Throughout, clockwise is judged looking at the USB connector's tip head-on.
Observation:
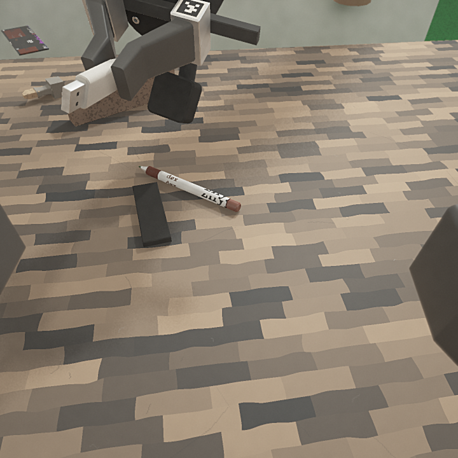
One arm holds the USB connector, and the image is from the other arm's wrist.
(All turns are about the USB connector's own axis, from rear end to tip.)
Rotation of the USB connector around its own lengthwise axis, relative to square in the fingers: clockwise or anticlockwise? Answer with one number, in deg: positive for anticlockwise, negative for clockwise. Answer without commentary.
-11.0
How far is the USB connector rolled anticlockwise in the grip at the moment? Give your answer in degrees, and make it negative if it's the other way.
-11.0
